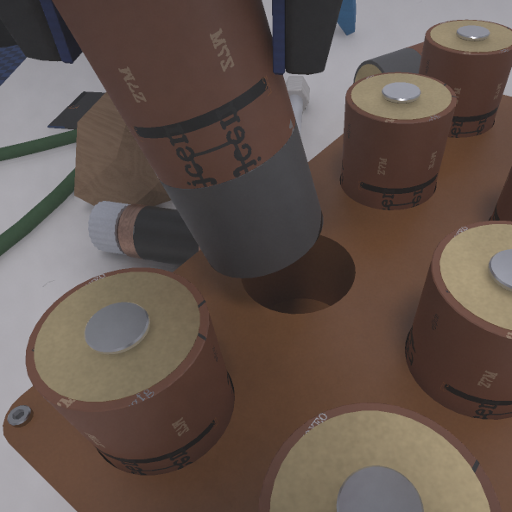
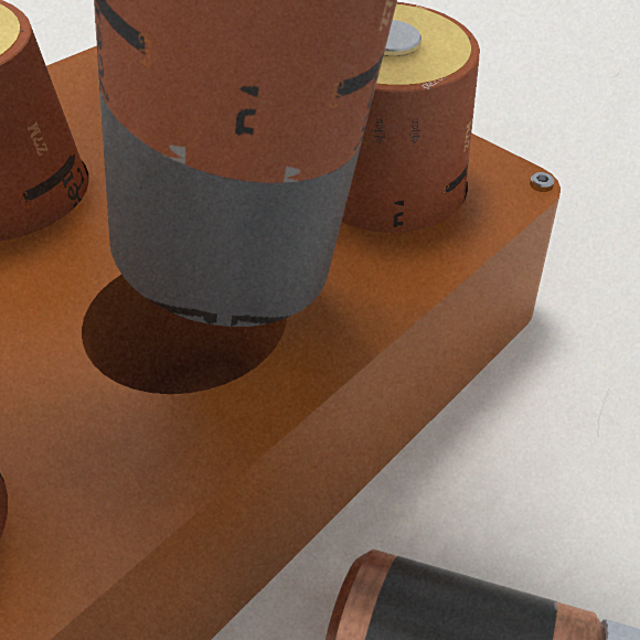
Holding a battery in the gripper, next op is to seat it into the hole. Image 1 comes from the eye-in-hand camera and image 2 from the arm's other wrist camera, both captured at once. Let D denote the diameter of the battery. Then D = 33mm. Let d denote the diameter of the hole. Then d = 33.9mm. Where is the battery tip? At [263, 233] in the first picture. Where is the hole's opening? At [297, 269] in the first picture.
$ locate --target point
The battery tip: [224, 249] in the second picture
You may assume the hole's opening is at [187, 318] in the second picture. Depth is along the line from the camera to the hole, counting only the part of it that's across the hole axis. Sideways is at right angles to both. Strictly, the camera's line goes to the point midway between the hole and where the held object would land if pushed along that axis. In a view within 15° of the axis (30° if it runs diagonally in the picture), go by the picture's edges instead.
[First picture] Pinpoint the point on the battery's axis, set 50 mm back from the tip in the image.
[171, 21]
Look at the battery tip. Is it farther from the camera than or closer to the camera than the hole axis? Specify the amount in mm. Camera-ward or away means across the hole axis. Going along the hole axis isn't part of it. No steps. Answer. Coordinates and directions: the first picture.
Closer, 1 mm
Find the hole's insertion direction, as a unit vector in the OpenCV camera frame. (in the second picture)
[-0.09, 0.60, 0.80]
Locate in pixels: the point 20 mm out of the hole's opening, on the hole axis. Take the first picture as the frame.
[295, 214]
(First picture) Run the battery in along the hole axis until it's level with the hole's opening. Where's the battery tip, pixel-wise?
[268, 273]
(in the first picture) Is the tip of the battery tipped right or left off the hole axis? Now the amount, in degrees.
Right, 13.7 degrees
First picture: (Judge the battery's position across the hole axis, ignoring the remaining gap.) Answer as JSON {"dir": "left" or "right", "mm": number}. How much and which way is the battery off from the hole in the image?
{"dir": "left", "mm": 9}
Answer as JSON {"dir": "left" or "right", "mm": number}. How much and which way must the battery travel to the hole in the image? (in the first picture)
{"dir": "right", "mm": 9}
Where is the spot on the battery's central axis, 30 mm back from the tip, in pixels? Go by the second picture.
[241, 74]
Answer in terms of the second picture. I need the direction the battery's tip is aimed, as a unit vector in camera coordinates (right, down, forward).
[-0.32, 0.56, 0.77]
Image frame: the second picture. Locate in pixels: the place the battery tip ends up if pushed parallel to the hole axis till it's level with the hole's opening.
[239, 316]
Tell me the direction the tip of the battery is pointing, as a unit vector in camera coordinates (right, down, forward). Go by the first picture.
[0.27, 0.59, 0.76]
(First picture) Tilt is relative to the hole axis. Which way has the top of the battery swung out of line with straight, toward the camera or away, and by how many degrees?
Away from the camera, 1.9°
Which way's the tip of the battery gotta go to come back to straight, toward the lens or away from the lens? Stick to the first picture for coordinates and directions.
Away
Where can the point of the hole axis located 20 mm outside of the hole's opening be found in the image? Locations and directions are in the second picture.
[158, 224]
